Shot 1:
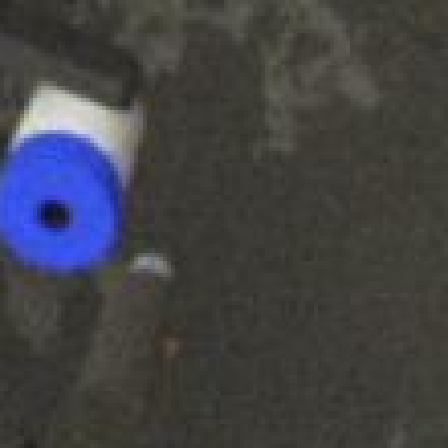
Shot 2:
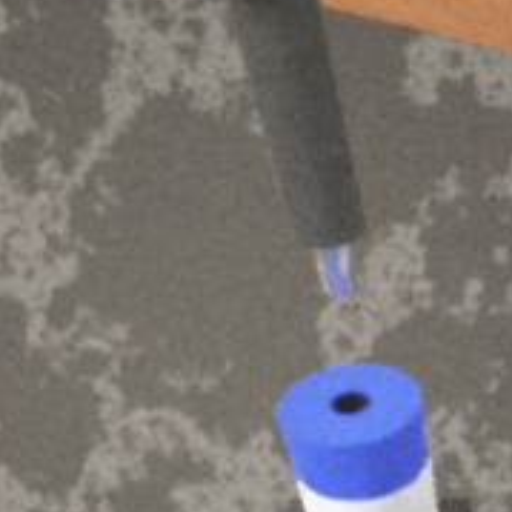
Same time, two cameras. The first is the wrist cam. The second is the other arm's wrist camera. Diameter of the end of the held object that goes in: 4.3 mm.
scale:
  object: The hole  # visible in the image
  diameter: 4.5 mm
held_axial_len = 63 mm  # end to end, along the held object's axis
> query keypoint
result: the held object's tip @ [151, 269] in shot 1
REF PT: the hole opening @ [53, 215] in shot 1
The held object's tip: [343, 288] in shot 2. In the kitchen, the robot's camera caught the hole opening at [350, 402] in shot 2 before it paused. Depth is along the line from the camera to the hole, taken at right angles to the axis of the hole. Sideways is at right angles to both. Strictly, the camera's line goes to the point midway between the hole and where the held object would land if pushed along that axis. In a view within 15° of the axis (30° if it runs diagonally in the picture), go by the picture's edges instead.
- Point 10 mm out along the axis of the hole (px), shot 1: [37, 258]
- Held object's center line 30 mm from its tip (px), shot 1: [113, 416]
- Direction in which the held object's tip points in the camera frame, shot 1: [0.01, -0.64, 0.77]
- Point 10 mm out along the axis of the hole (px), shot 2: [332, 319]
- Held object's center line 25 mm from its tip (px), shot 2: [282, 38]
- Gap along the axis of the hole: 7 mm
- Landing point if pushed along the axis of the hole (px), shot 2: [353, 340]
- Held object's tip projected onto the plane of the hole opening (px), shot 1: [157, 240]
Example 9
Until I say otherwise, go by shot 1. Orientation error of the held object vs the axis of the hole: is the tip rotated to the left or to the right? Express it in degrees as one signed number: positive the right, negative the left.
+1
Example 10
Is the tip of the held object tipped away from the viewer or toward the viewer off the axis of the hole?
Away
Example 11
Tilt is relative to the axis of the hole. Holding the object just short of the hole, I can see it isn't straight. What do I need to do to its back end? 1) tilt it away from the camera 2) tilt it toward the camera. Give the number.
1
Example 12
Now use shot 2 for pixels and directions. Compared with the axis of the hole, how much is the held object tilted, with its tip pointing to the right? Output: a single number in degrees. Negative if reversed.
+2
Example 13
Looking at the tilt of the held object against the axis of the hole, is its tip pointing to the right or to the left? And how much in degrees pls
Right, 2 degrees
